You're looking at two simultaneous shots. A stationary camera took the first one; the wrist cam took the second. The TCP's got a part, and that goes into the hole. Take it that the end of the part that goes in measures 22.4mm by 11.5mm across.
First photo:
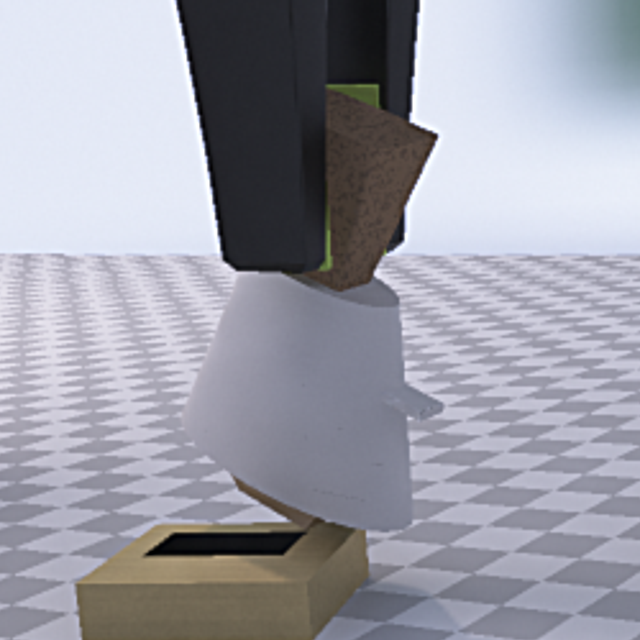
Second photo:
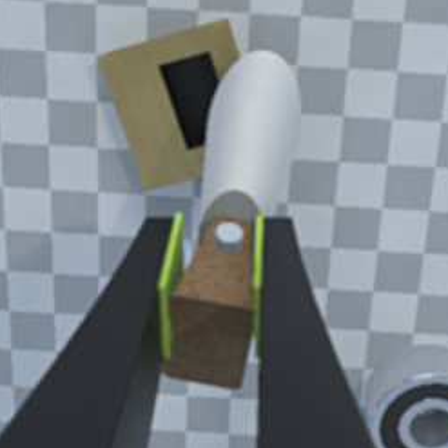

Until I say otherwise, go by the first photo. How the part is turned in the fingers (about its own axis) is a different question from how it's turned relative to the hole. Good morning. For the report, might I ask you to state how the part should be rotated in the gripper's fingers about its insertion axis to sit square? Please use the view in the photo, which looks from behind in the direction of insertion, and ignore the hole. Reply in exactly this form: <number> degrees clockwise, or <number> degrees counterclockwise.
8 degrees counterclockwise
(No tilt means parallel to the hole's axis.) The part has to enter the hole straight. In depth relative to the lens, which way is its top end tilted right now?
Toward the lens
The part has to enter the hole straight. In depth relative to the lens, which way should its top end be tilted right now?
Away from the lens
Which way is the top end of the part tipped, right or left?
It's tipped right.
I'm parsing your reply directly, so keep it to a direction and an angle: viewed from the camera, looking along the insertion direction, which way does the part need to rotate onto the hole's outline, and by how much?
counterclockwise 26°
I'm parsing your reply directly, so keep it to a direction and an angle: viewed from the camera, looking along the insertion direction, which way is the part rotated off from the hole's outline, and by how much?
clockwise 26°
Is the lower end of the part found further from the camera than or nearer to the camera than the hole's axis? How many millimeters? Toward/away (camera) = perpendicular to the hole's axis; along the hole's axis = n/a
11.5 mm further
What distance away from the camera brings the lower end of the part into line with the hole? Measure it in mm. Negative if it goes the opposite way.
-11.5
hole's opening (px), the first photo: (226, 543)
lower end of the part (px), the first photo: (288, 503)
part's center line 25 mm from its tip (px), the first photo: (307, 380)
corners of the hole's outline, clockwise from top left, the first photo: (140, 556), (172, 533), (308, 531), (283, 555)
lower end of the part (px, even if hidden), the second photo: (257, 114)
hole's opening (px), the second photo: (198, 101)
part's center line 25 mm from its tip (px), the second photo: (243, 177)
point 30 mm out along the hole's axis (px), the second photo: (185, 140)
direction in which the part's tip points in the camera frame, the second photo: [0.12, -0.61, 0.79]
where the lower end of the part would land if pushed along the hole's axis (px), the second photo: (257, 111)
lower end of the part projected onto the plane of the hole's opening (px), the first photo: (289, 520)
